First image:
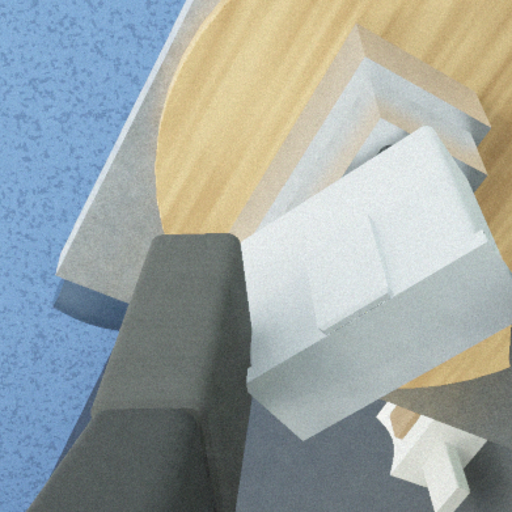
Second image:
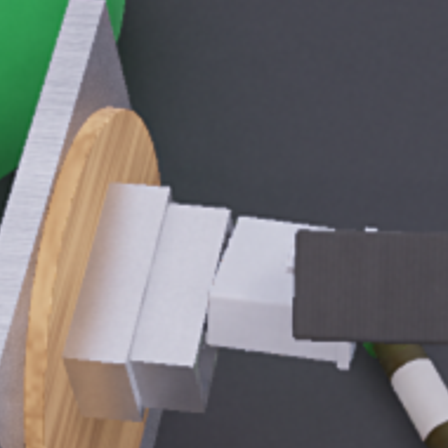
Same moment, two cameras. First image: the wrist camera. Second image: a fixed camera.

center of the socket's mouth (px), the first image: (363, 248)
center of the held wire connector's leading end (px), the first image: (352, 214)
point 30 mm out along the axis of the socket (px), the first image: (394, 410)
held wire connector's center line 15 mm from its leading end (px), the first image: (372, 289)
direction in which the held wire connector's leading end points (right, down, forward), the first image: [-0.17, -0.66, 0.73]
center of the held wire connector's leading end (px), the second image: (223, 278)
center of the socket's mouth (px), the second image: (217, 310)
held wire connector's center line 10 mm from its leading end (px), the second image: (279, 286)
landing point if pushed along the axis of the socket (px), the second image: (219, 278)
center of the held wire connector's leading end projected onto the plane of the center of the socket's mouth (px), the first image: (352, 211)

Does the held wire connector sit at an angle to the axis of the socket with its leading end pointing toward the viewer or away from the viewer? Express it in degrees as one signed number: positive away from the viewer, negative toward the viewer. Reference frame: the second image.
-3

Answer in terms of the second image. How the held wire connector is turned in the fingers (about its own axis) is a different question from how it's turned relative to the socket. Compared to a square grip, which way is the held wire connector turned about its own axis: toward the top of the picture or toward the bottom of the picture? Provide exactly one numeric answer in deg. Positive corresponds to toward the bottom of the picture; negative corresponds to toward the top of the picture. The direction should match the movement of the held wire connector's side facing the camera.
+30

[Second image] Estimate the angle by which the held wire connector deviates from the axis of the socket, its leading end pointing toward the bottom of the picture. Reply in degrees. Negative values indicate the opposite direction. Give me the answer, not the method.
-2

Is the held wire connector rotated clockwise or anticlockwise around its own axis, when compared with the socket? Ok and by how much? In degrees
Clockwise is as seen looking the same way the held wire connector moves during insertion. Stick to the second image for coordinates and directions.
26 degrees clockwise

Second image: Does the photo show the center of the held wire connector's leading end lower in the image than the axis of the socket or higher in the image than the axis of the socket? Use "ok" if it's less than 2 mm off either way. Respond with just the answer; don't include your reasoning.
higher

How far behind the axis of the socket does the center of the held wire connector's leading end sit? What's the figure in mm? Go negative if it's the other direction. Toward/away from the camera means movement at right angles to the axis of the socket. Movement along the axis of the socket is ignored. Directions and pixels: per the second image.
-1

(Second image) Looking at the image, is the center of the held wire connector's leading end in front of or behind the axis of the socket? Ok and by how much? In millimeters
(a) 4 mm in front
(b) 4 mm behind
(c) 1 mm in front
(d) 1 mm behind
c

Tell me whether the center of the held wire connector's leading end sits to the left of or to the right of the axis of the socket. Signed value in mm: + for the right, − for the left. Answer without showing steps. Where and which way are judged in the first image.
-1

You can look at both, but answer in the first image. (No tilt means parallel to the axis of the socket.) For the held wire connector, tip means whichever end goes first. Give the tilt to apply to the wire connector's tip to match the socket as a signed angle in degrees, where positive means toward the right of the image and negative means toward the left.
+3°

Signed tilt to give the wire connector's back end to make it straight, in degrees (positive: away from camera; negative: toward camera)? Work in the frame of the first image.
-2°

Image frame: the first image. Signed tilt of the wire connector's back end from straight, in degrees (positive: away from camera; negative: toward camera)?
+2°
